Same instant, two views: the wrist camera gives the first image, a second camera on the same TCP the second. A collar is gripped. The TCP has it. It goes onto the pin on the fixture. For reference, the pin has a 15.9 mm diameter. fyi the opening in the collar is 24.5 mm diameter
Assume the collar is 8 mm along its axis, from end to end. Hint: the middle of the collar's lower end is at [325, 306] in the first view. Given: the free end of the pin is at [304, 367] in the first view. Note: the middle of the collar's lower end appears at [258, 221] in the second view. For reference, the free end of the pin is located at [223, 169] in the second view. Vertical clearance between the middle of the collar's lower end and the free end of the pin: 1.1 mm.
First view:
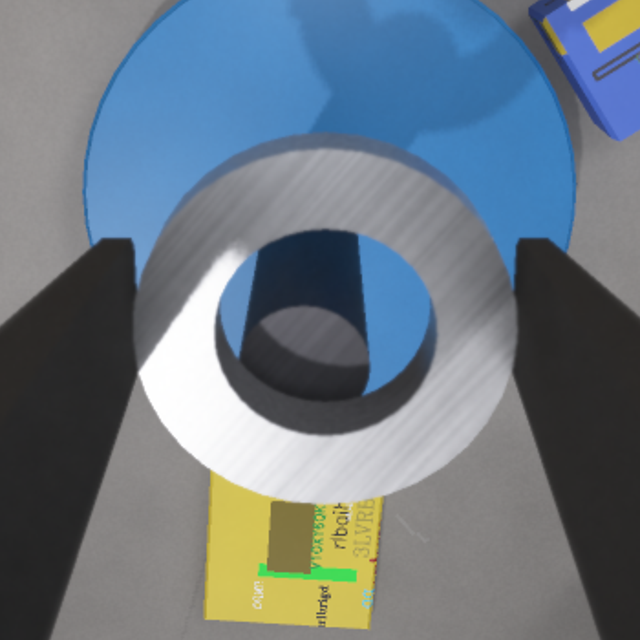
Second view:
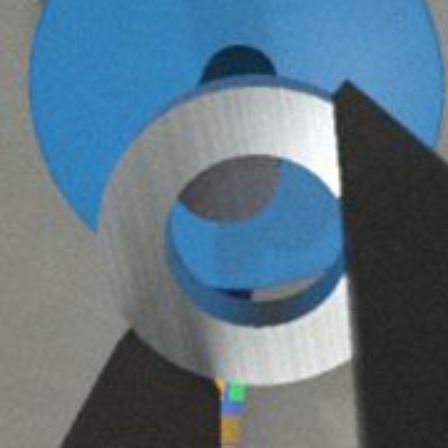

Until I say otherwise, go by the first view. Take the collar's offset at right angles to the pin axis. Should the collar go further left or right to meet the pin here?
left
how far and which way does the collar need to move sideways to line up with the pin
2.3 mm left
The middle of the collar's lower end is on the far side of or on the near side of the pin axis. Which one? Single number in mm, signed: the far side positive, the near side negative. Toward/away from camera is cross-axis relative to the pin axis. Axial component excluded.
-8.4
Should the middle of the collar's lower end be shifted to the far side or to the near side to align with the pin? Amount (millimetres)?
Far side, 8.4 mm
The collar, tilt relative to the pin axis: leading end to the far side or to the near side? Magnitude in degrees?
0°
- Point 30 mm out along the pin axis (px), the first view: [297, 513]
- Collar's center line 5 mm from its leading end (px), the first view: [325, 324]
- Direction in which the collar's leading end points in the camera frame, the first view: [0.00, -0.27, 0.96]
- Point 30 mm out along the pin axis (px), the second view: [207, 255]
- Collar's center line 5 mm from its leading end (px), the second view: [257, 234]
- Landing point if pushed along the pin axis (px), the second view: [258, 218]
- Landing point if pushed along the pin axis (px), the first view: [325, 303]
